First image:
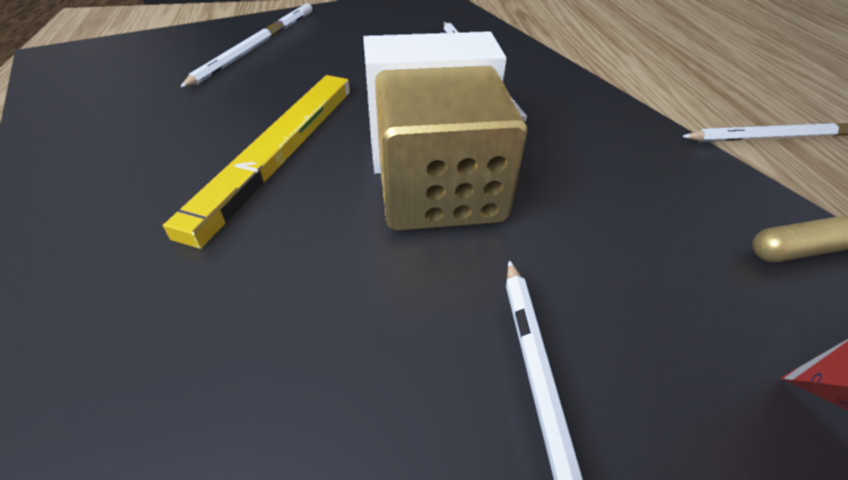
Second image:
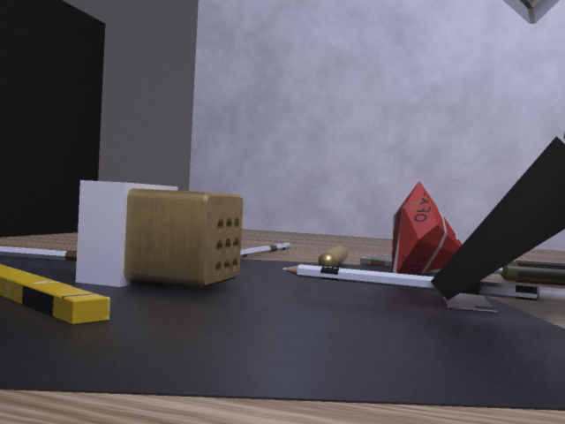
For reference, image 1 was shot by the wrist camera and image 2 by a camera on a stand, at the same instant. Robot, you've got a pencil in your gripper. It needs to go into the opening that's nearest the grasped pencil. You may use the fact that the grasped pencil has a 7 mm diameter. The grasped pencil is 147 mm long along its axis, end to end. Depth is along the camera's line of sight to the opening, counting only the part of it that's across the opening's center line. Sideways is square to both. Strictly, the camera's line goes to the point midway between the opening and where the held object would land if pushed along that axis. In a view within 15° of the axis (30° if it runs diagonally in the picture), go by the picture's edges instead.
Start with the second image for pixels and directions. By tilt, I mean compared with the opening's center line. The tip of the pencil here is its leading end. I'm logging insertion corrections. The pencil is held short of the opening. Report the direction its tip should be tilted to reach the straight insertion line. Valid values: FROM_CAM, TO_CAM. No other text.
TO_CAM

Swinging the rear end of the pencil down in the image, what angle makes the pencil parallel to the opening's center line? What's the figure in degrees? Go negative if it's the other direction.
0

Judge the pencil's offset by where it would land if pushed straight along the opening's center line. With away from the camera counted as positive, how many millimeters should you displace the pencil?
-0.8 mm
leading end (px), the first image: (509, 262)
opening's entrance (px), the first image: (489, 210)
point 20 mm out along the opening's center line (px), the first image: (501, 244)
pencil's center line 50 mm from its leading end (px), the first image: (543, 388)
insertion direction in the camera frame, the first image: [-0.13, -0.71, 0.69]
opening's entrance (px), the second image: (234, 264)
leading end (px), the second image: (282, 269)
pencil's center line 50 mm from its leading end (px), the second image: (369, 277)
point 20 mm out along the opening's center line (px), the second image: (267, 267)
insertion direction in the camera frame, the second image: [-0.95, -0.06, 0.31]
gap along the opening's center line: 29.0 mm
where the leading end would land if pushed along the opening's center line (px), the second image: (235, 264)
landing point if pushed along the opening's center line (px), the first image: (491, 210)

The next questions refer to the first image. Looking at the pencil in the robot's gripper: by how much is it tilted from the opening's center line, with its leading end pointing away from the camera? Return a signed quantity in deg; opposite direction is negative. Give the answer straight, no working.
1
